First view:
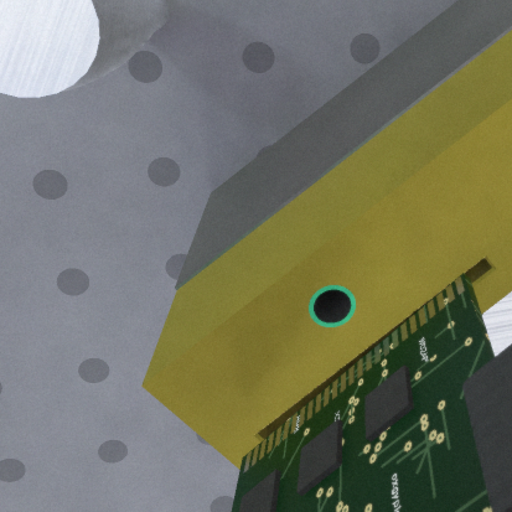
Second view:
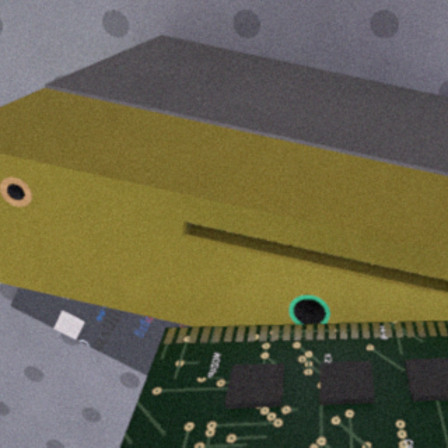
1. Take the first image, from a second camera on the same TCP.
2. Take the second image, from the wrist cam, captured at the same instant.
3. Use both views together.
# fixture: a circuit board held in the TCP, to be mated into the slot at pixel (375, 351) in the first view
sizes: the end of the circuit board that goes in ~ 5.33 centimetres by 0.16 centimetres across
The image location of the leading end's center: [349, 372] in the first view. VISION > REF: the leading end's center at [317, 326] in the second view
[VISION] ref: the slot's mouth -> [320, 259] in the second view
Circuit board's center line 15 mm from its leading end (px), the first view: [348, 452]
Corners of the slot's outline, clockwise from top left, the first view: [257, 435], [485, 258], [493, 268], [266, 443]
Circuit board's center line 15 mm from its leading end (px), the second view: [316, 397]
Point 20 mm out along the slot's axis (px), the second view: [298, 335]
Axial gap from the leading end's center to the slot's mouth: 10 mm
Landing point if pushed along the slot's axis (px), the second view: [325, 289]
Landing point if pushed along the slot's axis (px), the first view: [343, 336]
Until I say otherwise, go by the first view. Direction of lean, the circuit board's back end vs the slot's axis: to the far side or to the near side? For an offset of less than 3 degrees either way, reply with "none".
Far side
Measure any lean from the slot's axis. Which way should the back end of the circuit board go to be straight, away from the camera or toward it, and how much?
Toward the camera, 5.9 degrees.
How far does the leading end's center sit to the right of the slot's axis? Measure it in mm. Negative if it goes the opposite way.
-5
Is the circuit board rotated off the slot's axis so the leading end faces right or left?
Right
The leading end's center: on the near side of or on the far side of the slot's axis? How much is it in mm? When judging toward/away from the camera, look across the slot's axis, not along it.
5 mm to the near side
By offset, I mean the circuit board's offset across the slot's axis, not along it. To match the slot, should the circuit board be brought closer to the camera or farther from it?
Farther
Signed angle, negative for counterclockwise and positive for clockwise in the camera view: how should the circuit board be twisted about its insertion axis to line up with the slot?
8.9°
